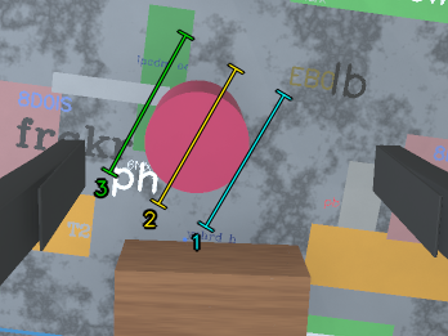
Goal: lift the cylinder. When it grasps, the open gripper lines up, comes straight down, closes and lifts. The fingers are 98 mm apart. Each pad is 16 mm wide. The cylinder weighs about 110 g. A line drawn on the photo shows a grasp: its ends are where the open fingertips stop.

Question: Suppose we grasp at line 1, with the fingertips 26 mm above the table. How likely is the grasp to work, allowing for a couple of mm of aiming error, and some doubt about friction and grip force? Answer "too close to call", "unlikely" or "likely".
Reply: unlikely
